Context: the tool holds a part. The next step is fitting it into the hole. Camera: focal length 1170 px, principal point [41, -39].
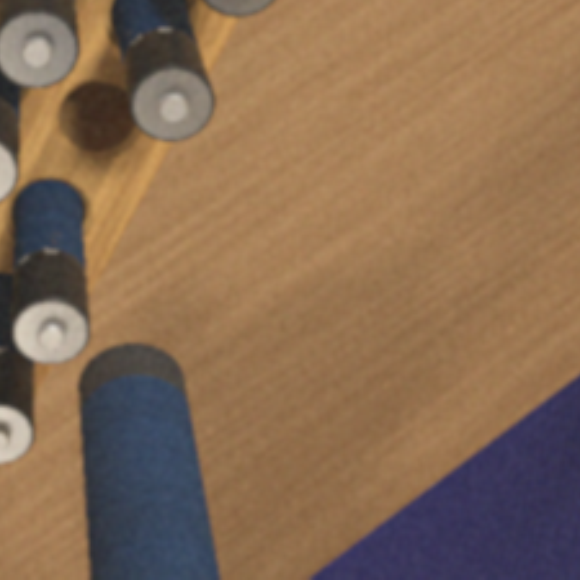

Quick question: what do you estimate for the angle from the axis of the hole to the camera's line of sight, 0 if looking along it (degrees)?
28

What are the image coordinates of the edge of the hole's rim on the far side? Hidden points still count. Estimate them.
[101, 154]

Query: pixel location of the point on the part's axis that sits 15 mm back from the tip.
[146, 506]

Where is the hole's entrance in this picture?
[97, 119]

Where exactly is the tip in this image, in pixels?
[131, 382]

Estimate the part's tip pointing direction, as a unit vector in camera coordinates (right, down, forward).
[-0.02, -0.38, 0.93]

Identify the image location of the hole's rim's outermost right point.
[137, 115]

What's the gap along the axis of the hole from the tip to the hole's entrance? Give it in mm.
62.3 mm

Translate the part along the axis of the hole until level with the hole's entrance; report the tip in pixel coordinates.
[97, 98]

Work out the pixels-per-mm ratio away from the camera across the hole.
6.0

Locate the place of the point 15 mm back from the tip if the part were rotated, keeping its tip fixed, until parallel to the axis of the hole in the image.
[144, 500]

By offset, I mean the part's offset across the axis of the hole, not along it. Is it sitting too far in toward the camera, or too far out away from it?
Too far in toward the camera

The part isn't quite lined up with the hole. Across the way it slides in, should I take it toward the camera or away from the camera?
away

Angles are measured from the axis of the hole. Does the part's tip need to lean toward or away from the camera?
It needs to lean away from the camera.

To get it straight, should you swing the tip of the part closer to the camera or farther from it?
farther

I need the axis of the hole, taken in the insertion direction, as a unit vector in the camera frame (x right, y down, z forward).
[-0.01, -0.34, 0.94]

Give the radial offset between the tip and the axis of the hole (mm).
3.5
